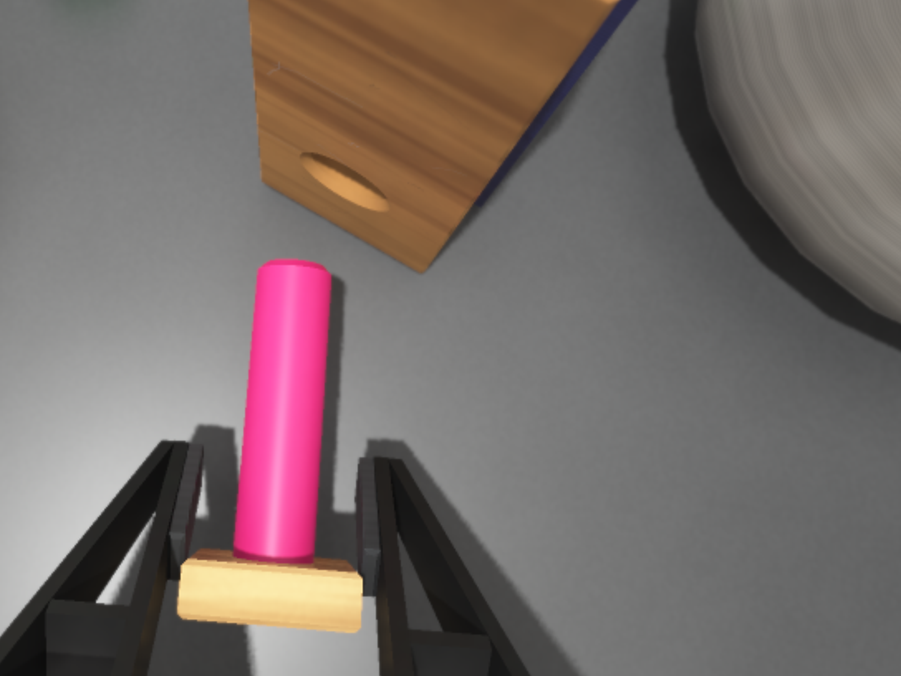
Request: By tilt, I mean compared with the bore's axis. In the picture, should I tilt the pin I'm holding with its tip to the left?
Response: No
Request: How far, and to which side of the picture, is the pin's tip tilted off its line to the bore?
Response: 26° to the left
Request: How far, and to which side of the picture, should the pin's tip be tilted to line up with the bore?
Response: 26° to the right
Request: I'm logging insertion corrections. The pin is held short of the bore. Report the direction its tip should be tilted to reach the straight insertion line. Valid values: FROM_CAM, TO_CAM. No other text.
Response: TO_CAM
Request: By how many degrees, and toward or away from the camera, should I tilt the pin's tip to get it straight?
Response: 3 degrees, toward the camera.
